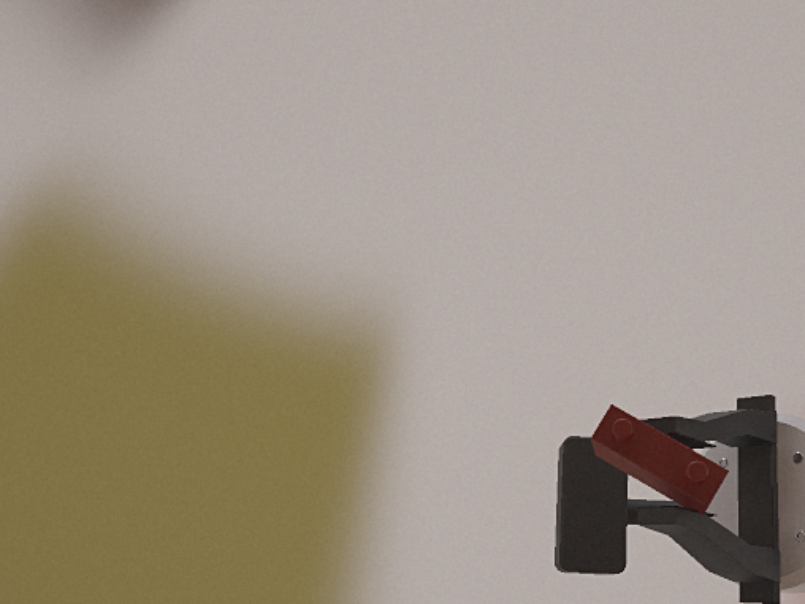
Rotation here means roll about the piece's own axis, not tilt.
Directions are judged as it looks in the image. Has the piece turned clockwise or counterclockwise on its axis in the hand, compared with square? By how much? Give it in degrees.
29° clockwise
